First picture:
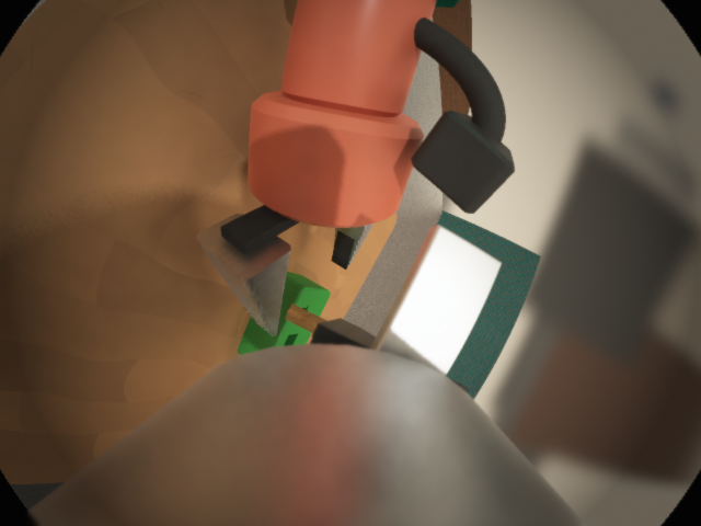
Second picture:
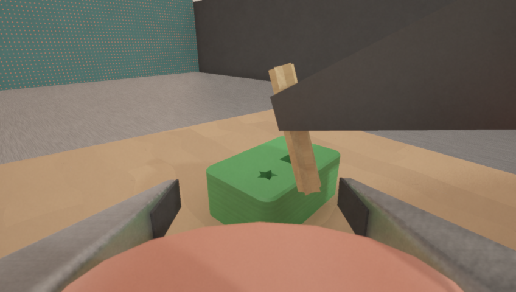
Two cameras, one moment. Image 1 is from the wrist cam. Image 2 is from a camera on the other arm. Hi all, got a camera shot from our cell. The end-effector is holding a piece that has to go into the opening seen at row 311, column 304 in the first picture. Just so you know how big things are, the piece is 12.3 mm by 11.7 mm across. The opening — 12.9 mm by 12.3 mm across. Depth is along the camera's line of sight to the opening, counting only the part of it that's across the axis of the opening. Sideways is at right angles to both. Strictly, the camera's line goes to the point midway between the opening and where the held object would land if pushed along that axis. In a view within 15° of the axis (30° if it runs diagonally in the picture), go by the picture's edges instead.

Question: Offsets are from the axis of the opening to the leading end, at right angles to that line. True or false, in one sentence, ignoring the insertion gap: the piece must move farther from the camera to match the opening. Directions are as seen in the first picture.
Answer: True, it must move farther from the camera.
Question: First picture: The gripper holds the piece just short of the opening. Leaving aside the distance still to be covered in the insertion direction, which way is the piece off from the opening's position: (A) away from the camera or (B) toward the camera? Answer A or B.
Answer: B
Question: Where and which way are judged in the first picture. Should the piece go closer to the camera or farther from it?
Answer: Farther
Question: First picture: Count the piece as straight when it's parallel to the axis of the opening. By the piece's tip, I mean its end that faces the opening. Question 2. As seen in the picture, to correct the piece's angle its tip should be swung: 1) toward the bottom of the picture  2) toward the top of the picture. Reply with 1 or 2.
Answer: 2
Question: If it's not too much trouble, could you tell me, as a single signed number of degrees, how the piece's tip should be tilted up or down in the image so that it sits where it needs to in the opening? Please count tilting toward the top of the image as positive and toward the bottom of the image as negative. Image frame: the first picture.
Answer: +7°
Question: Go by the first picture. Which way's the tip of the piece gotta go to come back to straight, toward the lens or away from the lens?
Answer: Away
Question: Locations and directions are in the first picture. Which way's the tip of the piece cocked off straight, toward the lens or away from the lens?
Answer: Toward
